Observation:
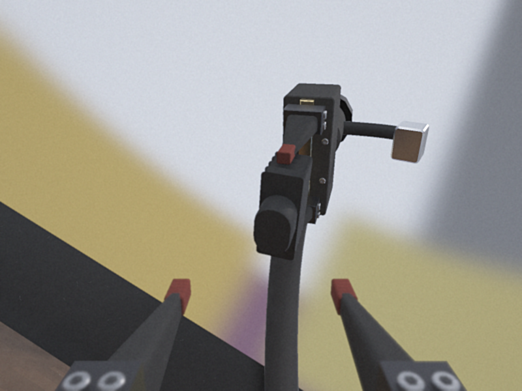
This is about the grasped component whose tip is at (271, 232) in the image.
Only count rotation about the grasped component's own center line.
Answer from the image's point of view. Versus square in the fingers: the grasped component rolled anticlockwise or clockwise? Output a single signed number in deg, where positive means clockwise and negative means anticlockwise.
5
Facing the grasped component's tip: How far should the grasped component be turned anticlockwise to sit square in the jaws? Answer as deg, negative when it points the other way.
5
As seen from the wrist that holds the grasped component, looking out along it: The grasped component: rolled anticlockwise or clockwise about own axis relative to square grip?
anticlockwise
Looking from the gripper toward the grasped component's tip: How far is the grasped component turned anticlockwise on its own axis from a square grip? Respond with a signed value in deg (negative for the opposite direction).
5
